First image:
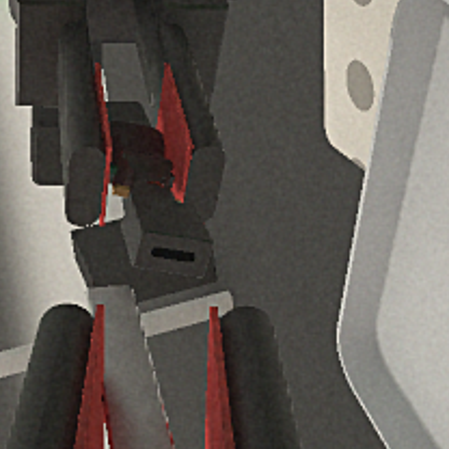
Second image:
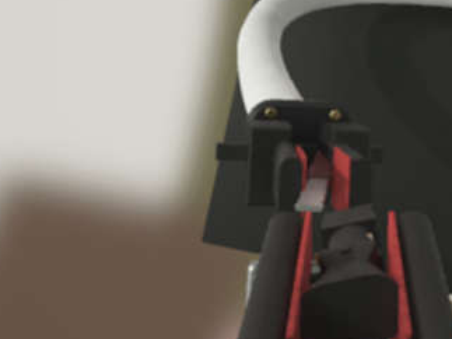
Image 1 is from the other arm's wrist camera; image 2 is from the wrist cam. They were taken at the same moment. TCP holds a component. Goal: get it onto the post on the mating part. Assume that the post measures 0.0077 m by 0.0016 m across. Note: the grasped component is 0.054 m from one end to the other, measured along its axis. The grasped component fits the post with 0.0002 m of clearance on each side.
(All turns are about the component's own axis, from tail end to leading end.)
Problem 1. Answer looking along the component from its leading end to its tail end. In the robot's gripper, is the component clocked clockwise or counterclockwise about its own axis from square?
clockwise
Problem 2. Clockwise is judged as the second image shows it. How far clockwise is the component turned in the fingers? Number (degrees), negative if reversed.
-11.9
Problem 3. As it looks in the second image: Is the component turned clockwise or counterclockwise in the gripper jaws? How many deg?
counterclockwise, 11.9°
